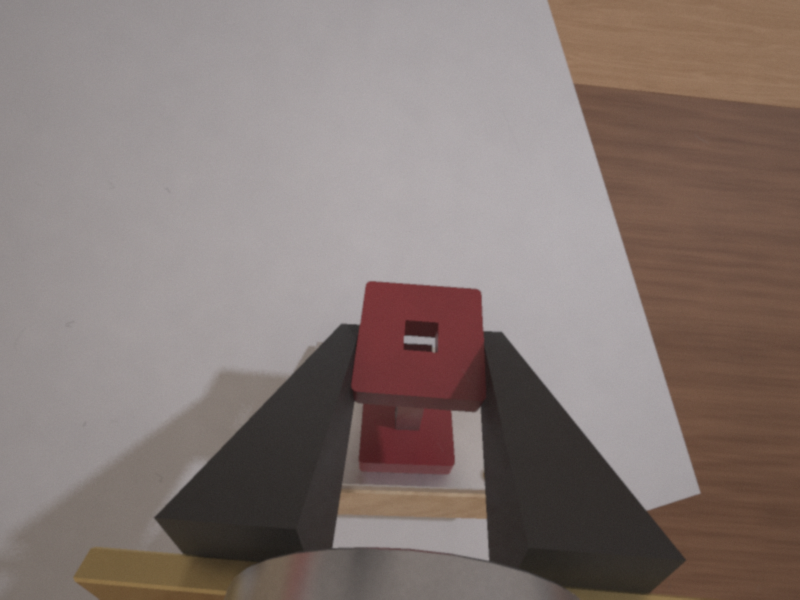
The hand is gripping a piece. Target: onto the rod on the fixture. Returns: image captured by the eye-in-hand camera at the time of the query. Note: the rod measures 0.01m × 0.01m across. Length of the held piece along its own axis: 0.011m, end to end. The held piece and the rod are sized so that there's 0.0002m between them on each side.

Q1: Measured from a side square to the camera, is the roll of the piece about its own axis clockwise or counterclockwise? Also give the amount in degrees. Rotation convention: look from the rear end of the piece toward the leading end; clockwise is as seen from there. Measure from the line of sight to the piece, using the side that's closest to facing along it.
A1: Counterclockwise, 5.4 degrees

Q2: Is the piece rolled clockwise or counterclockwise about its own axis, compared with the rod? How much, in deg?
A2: Clockwise, 2.8 degrees

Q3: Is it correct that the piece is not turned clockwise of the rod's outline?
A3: No

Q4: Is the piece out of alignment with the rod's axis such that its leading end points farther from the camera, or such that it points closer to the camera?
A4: Farther

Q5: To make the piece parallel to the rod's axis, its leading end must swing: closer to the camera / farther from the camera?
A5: Closer

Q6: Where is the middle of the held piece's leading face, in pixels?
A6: (418, 350)

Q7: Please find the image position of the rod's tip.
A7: (418, 356)

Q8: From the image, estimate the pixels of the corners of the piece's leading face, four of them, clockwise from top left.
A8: (367, 297), (475, 305), (479, 413), (353, 403)

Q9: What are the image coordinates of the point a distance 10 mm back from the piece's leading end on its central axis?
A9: (421, 336)

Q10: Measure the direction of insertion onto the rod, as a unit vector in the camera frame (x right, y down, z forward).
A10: [-0.06, 0.65, 0.76]

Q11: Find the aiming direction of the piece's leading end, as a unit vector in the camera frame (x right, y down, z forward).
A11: [-0.03, 0.54, 0.84]

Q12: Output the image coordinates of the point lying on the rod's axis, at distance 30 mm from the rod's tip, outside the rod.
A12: (428, 297)

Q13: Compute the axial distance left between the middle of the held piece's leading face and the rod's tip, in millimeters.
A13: 3.2 mm

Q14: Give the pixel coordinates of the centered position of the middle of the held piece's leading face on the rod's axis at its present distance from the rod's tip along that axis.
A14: (418, 350)

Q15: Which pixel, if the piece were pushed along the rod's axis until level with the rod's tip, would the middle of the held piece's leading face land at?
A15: (418, 356)

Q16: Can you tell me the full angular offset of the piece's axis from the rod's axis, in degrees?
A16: 8.1 degrees
